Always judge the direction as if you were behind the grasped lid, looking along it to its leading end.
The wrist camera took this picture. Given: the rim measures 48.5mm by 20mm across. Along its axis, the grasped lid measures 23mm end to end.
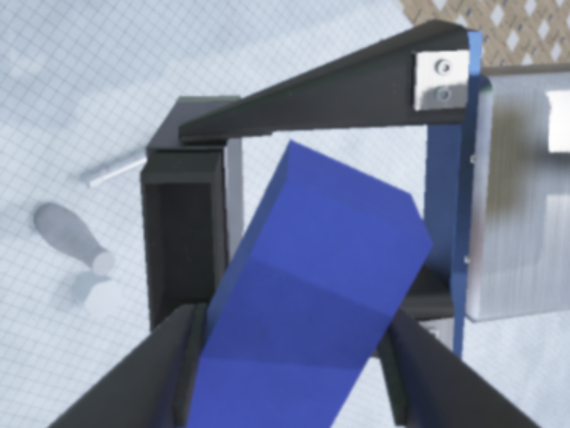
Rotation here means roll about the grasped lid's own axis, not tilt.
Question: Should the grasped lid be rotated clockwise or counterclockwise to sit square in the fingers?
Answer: Counterclockwise
